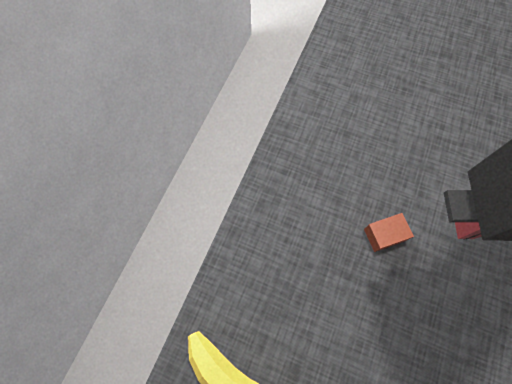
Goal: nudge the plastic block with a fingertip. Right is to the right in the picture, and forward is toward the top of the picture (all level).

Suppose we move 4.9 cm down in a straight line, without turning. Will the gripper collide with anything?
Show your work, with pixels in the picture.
Path of the gripper's tip: (463, 231) to (434, 244)
Height above the table: 8.4 cm to 3.5 cm
Nothing is in the way.
Answer: No
